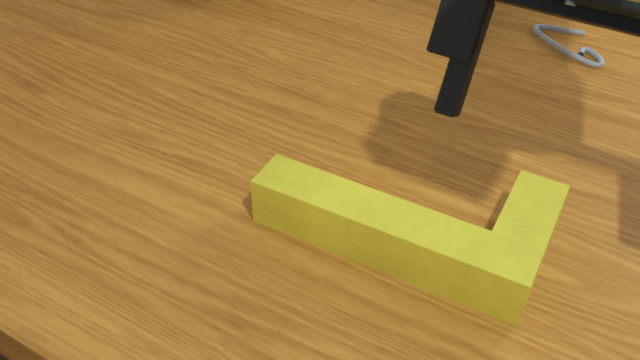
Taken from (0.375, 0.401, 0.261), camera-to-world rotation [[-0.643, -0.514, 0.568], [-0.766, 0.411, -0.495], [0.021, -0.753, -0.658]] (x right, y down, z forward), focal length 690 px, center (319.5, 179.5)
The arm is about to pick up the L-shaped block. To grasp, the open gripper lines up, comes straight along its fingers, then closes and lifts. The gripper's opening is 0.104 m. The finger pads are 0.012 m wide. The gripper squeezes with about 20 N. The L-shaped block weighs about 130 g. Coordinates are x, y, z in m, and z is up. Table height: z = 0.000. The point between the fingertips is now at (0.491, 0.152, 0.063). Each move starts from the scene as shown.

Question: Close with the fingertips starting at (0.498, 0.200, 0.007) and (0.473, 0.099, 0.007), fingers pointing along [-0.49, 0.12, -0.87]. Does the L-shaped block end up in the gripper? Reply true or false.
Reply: false

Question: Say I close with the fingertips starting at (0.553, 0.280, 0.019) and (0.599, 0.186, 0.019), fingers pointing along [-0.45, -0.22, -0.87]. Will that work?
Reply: Yes.

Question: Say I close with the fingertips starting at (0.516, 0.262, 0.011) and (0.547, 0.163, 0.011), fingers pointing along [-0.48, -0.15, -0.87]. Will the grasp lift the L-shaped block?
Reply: Yes.

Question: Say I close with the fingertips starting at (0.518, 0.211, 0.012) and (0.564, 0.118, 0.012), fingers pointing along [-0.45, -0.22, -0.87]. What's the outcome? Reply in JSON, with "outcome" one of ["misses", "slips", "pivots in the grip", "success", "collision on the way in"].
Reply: {"outcome": "collision on the way in"}

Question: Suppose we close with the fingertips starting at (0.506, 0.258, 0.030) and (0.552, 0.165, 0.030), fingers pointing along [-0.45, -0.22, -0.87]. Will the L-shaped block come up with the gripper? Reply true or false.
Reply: false

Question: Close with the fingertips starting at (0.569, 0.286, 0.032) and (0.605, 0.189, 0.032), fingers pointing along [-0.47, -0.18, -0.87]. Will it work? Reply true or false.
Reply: false

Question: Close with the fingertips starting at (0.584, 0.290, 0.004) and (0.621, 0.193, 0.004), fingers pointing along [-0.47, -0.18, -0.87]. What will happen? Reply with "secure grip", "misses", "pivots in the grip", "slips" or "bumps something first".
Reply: secure grip

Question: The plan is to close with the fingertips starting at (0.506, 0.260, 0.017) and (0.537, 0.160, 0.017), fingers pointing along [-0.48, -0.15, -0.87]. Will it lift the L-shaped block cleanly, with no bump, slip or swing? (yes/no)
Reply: yes
